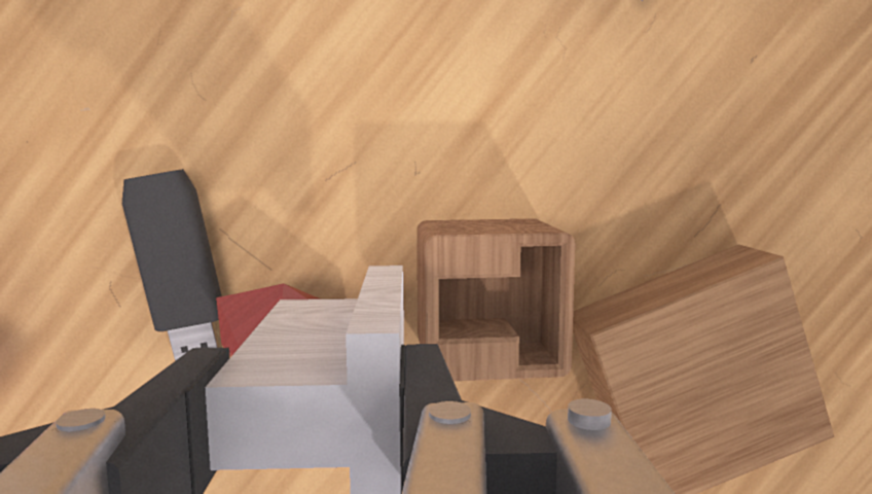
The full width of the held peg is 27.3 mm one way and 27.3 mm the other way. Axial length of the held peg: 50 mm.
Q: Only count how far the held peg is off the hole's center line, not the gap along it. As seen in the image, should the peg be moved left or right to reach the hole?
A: Right

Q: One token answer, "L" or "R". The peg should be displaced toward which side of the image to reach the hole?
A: R

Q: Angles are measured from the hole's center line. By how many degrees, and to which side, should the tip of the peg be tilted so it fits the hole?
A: 3° to the left

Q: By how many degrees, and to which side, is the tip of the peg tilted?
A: 3° to the right

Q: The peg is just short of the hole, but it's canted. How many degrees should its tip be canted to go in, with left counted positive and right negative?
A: +3°
